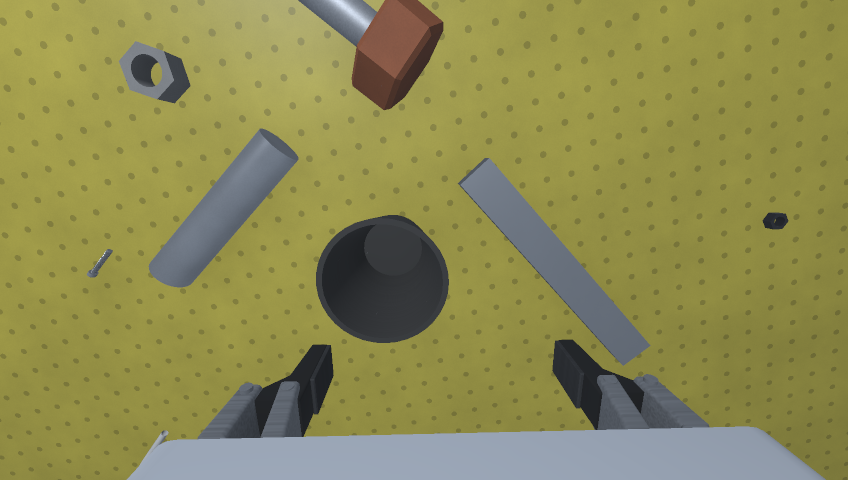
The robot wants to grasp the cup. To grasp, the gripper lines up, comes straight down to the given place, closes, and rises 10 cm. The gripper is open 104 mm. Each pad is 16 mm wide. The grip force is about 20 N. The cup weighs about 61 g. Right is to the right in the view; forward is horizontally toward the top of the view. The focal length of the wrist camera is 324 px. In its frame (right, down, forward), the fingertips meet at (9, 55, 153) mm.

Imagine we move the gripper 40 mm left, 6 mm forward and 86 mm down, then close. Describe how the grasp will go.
It's held firmly, and lifts cleanly.

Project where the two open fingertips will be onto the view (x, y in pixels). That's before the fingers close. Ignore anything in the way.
(306, 282) and (450, 279)

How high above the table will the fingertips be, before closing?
41 mm

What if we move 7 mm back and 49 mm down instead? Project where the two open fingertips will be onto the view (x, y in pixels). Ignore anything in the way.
(353, 323) and (521, 320)

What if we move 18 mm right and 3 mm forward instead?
(371, 353) and (592, 349)

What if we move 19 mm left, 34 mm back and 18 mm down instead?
(310, 395) and (500, 391)

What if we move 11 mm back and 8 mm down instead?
(338, 369) and (545, 365)

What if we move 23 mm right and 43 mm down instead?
(390, 316) and (563, 313)

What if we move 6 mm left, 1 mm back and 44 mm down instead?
(342, 318) and (514, 315)

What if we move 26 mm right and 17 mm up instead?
(384, 383) and (629, 378)

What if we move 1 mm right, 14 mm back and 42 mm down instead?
(354, 339) and (525, 336)
